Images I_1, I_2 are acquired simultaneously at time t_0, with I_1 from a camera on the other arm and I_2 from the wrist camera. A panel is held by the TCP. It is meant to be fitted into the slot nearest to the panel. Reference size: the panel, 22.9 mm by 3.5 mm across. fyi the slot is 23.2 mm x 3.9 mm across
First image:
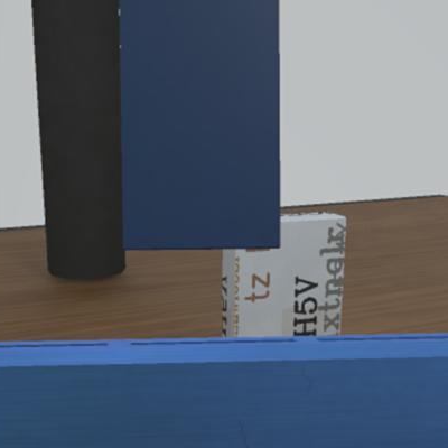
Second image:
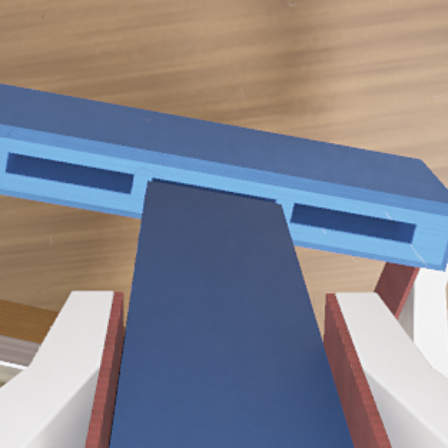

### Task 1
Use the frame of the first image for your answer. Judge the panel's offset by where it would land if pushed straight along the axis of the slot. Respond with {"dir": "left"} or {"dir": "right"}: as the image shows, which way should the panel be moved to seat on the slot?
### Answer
{"dir": "right"}
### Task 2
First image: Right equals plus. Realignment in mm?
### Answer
2 mm
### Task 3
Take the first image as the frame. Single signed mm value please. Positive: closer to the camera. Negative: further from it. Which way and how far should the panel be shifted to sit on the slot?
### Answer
4
